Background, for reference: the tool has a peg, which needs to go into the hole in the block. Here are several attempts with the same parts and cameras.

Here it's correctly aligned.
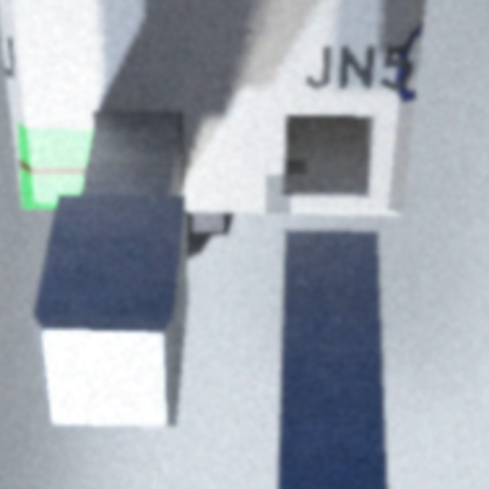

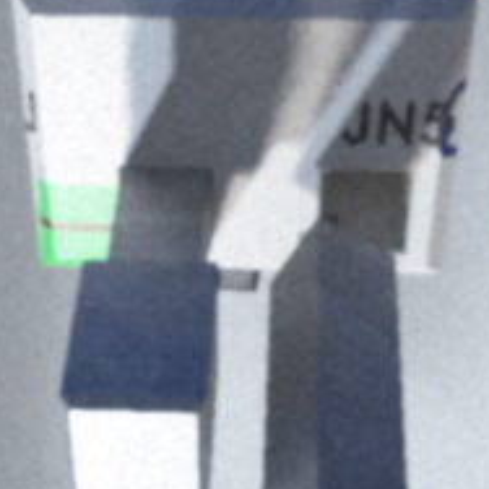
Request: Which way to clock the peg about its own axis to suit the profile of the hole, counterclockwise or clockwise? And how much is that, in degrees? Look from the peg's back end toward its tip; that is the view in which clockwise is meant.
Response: counterclockwise, 30 deg
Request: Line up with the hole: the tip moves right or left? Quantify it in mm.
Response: right, 3.5 mm
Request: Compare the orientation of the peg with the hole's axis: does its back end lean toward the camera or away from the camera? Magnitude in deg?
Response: 0 deg
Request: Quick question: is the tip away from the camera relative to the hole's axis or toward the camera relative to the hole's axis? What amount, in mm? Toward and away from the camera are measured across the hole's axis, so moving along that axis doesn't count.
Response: away, 0.1 mm

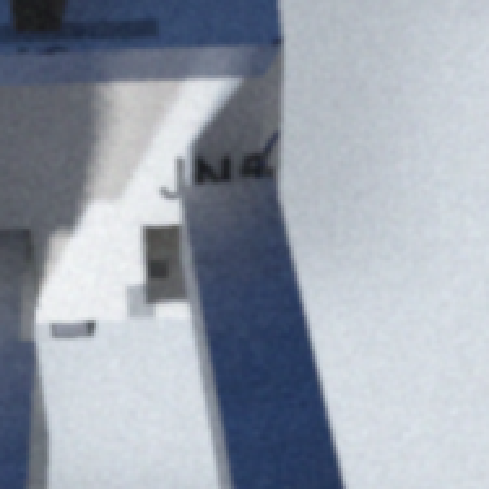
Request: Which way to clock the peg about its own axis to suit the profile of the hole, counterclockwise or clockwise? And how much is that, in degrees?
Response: 0 deg
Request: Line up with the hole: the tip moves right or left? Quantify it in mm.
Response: left, 3.8 mm
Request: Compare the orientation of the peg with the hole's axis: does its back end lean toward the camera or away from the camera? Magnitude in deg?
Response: away, 4 deg
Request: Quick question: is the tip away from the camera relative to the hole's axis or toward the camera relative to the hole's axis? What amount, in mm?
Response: toward, 7.1 mm

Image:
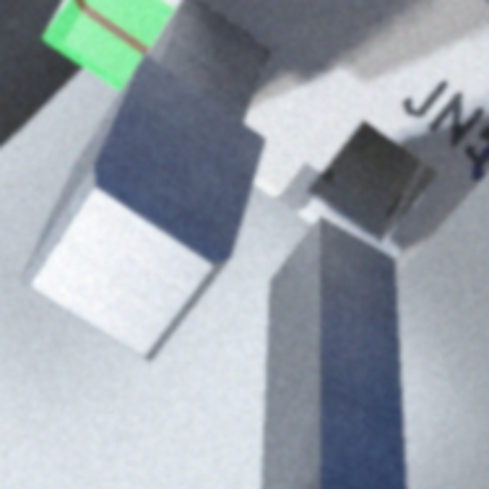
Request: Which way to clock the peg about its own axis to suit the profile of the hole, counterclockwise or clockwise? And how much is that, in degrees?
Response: clockwise, 1 deg
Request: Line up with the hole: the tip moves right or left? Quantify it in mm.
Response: right, 2.5 mm
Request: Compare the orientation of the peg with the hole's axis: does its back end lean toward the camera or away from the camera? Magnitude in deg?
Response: away, 3 deg
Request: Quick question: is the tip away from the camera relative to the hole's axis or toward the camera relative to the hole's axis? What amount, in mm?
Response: away, 5.6 mm

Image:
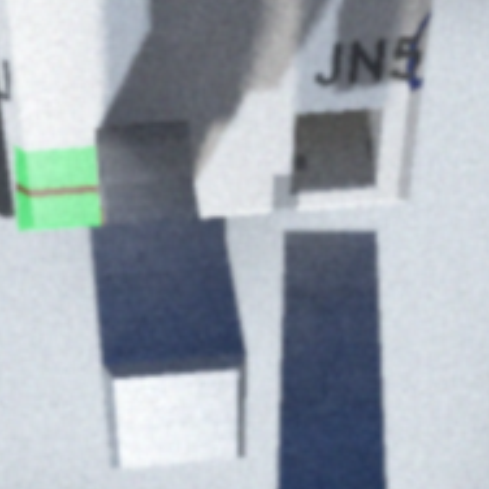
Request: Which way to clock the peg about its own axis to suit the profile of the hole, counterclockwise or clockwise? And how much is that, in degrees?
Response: clockwise, 1 deg
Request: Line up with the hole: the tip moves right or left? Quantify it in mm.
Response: right, 3.9 mm
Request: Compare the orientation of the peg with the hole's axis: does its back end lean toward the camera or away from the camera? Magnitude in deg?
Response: toward, 5 deg
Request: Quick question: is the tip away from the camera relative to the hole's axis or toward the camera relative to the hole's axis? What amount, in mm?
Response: away, 0.6 mm
